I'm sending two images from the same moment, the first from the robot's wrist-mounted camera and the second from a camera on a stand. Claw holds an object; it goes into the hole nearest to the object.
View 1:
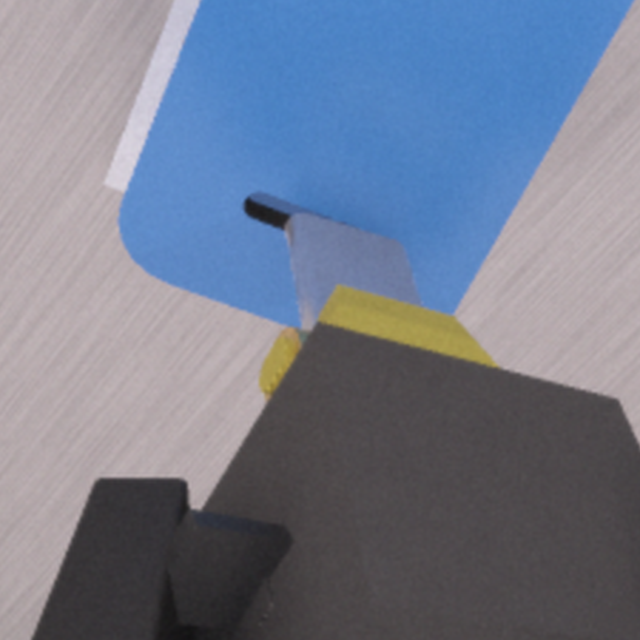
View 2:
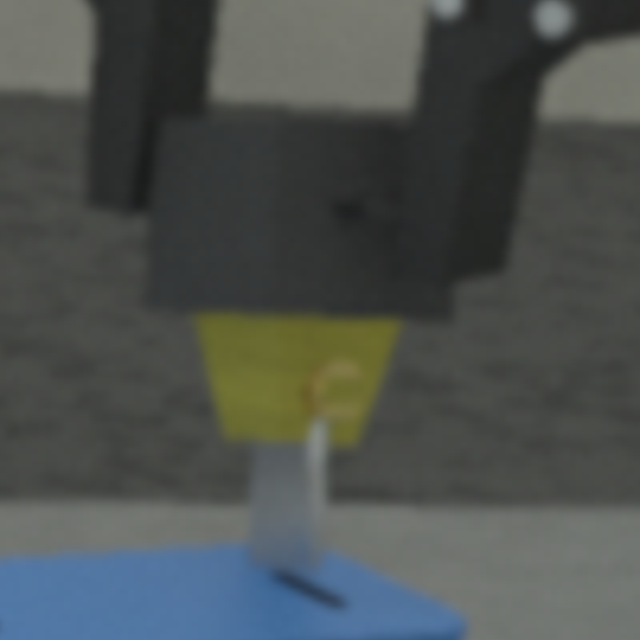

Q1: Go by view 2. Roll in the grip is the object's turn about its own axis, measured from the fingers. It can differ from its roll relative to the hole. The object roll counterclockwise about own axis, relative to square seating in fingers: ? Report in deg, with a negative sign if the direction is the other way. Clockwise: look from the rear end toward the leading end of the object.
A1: -27

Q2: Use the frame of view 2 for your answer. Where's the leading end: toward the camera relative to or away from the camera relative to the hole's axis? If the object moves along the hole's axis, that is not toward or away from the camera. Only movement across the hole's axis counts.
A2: away

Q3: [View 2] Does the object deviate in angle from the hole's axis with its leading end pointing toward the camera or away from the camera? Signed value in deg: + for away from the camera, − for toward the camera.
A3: -12

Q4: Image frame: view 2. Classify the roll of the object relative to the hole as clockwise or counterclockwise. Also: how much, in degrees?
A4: clockwise, 3°

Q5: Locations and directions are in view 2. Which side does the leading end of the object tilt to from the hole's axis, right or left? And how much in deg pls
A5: right, 4°

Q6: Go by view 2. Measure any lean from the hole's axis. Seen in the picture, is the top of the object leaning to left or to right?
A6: left
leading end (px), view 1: (345, 236)
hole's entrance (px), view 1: (308, 224)
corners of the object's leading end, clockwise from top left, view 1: (295, 210), (405, 242), (393, 262), (284, 230)
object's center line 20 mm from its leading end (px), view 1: (375, 359)
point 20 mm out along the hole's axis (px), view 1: (299, 325)
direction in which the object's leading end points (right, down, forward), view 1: [-0.16, -0.56, 0.81]
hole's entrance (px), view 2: (308, 589)
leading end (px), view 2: (283, 568)
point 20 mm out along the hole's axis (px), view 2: (326, 445)
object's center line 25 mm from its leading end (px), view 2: (293, 382)
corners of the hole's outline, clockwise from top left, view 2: (262, 573), (286, 571), (355, 605), (330, 607)
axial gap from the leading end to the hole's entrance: 1.7 mm
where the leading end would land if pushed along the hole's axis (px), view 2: (282, 580)
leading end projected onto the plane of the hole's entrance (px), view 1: (346, 229)

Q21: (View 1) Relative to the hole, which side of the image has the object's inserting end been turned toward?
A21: Left
